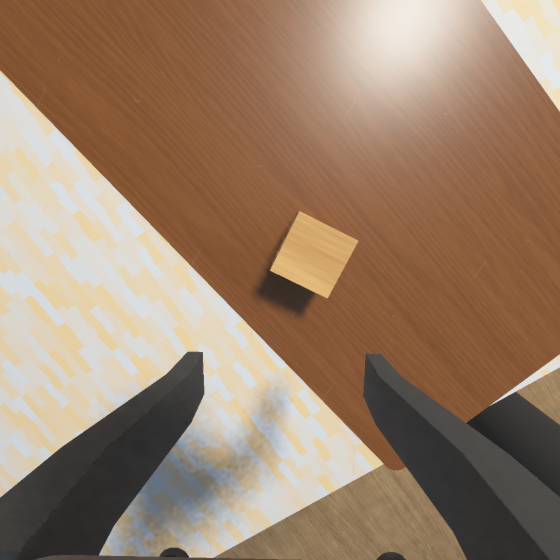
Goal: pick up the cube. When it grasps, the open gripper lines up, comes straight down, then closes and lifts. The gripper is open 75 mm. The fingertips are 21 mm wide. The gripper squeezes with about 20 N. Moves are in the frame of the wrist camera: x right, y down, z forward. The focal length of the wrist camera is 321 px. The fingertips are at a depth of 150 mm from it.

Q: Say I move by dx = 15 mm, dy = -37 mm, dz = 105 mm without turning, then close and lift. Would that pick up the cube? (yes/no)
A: no
